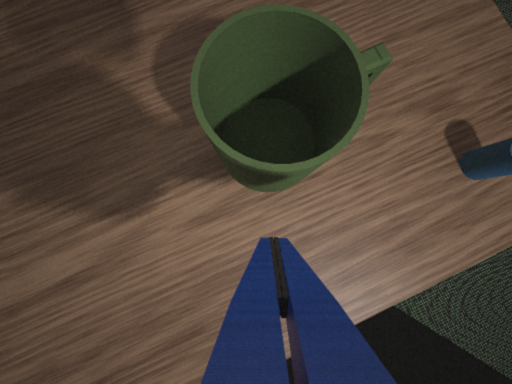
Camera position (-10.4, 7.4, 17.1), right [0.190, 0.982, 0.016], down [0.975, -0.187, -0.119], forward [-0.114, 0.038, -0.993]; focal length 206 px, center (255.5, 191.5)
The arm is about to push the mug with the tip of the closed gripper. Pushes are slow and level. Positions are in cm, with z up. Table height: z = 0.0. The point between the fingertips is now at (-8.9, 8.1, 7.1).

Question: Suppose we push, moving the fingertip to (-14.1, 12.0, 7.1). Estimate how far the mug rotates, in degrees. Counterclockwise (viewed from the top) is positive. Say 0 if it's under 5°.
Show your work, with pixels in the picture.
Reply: The push goes from (273, 245) to (326, 127).
In the picture, it goes mostly up.
The center of mass is at (278, 123). Projected to the push's height, it's at (287, 90).
The push's line passes right of the center of mass.
Pushing up, right of the center of mass, turns it counterclockwise.
Answer: 18

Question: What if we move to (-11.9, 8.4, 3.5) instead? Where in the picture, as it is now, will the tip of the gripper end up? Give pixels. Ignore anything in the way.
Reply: (262, 191)

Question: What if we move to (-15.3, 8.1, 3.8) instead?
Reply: (249, 142)
